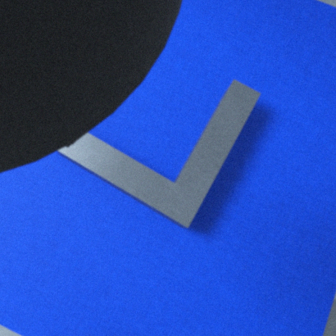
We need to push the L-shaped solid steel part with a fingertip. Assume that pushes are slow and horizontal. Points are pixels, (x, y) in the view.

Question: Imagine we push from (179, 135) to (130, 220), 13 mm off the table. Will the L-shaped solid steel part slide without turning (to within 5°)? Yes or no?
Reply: Yes
